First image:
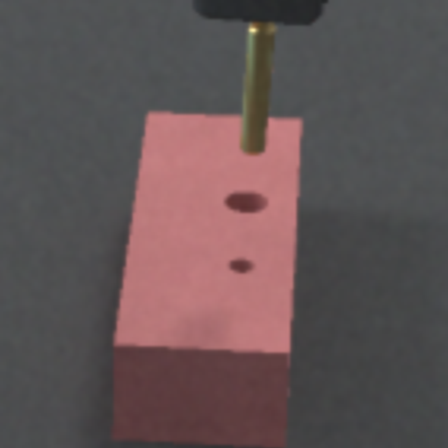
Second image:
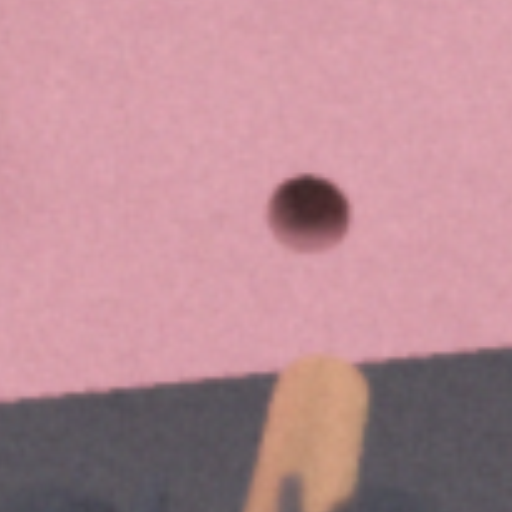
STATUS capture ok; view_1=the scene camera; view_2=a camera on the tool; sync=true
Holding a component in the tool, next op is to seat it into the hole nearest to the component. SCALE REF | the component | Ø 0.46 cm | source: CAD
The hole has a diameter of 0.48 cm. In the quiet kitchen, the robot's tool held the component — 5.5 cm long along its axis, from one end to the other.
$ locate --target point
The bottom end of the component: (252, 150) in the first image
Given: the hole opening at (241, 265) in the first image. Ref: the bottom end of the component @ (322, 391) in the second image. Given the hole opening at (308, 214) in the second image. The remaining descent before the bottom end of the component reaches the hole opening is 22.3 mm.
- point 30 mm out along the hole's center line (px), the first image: (246, 115)

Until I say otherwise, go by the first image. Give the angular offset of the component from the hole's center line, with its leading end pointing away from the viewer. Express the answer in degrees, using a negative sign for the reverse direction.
+3

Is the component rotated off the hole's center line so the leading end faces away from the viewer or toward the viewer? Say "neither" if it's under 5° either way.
neither
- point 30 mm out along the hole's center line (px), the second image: (273, 439)

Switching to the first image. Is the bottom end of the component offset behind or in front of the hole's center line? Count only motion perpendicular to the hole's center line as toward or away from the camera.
behind

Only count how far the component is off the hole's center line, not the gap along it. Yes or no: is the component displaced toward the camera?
No
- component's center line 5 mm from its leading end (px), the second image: (313, 438)
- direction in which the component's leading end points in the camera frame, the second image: [0.06, -0.44, 0.89]

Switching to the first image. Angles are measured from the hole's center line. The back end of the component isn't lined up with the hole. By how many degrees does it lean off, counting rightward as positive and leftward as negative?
+2°

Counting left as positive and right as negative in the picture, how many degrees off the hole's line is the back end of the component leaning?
-2°

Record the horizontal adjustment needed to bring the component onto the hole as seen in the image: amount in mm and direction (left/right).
1.2 mm left

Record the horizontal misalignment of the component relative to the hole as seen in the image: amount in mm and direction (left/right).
1.2 mm right
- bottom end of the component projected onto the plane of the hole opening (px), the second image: (342, 231)
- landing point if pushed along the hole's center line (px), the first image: (248, 261)
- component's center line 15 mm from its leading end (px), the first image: (258, 75)
